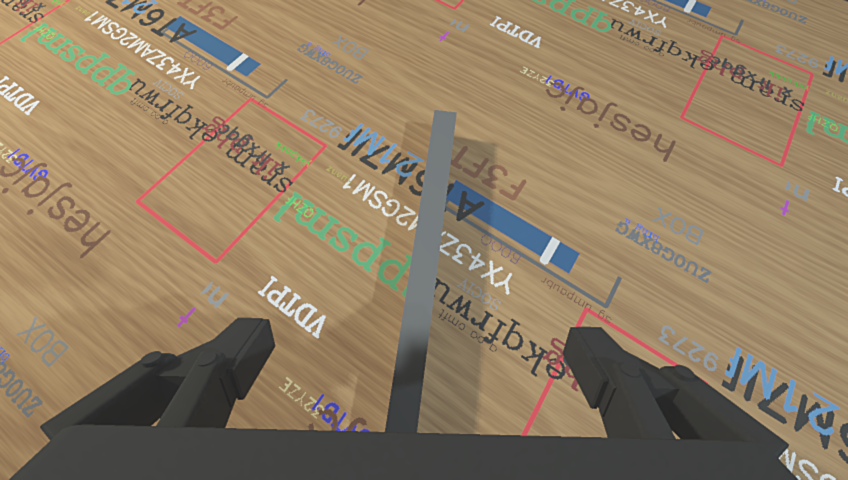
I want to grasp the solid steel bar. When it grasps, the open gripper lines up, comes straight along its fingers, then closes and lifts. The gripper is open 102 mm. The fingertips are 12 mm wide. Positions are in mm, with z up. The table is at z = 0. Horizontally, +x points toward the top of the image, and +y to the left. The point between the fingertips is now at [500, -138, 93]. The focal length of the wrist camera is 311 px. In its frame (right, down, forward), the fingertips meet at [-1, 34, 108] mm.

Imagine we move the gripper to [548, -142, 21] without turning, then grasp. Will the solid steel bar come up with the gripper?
Yes.

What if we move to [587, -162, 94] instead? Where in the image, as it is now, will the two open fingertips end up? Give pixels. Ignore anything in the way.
[357, 126] and [589, 132]
